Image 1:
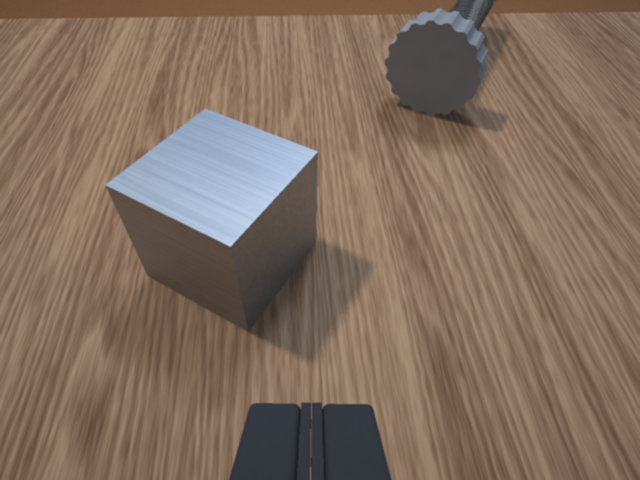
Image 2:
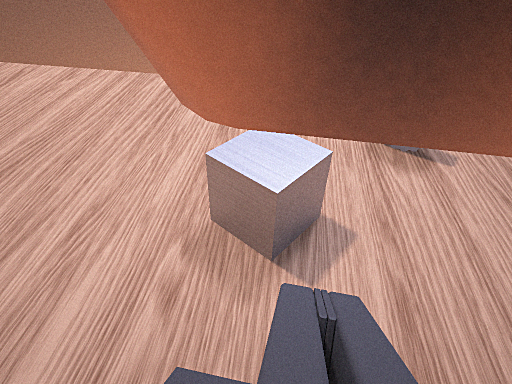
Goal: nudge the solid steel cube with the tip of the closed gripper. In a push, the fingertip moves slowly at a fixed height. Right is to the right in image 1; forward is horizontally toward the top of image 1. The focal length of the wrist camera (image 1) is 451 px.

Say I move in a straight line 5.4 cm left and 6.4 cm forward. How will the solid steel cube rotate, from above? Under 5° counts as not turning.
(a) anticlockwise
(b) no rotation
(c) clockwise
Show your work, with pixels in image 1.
The push goes from [310, 443] to [144, 231].
In image 1, it goes mostly up.
The center of mass is at [226, 218]. Projected to the push's height, it's at [224, 208].
The push's line passes left of the center of mass.
Pushing up, left of the center of mass, turns it clockwise.
Answer: c
